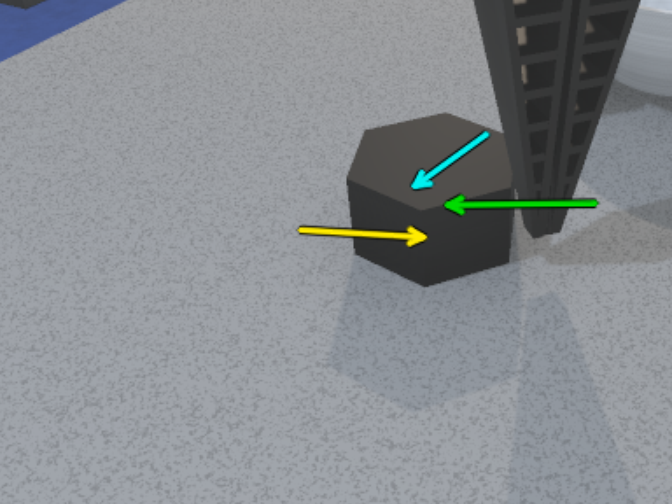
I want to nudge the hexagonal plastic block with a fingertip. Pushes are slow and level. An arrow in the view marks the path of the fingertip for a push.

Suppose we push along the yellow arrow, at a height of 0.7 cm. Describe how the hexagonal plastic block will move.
It slides, and turns counterclockwise by about 30° (seen from above).
